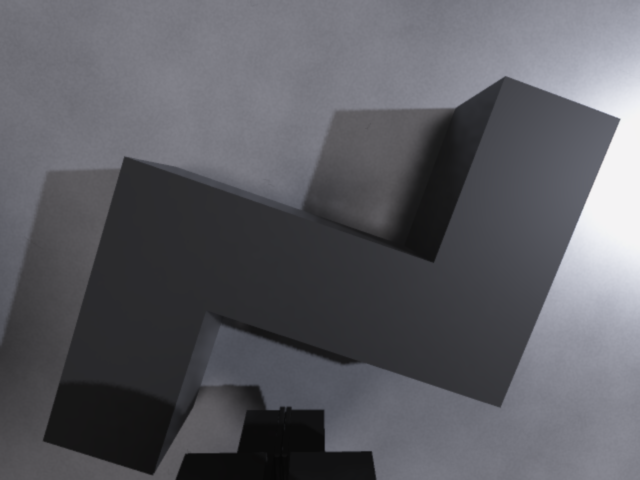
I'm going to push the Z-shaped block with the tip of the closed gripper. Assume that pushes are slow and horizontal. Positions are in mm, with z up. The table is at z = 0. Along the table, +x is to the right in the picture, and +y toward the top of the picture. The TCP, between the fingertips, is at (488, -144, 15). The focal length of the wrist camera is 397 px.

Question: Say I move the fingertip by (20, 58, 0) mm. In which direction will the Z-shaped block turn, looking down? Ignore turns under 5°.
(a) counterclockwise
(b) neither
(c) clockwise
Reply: a

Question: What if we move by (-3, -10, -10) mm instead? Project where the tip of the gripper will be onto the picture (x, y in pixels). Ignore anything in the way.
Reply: (279, 439)

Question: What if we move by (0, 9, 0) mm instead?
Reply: (286, 401)

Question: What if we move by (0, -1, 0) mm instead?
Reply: (286, 434)
